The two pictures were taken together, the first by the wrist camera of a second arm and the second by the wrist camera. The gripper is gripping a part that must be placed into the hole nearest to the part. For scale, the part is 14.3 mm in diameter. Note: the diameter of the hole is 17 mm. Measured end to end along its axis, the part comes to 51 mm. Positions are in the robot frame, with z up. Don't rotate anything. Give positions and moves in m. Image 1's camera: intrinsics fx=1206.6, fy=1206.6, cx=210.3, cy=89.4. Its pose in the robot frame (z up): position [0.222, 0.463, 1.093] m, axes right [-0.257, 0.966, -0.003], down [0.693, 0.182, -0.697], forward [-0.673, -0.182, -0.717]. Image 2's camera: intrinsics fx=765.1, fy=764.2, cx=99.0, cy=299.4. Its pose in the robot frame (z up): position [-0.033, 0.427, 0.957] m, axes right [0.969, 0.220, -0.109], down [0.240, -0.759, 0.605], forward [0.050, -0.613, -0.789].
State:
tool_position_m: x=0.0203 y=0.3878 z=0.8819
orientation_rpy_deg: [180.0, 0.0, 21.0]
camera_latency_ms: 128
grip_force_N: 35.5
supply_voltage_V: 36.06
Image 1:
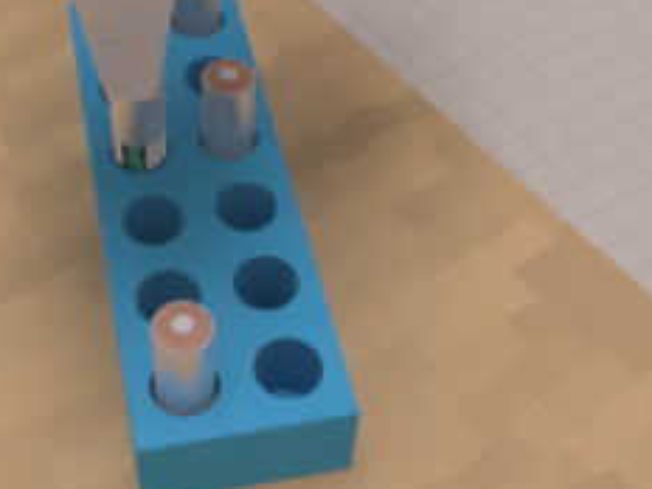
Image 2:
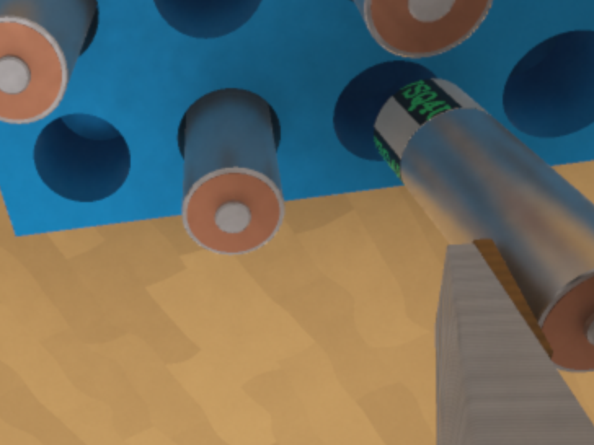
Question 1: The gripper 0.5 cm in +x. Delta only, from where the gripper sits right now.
x=0.0050 y=0.0000 z=0.0000

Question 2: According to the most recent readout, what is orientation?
[180.0, 0.0, 21.0]

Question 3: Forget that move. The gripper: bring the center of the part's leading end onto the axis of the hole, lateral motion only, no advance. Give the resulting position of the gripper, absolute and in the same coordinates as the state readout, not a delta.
x=0.0167 y=0.3865 z=0.8819
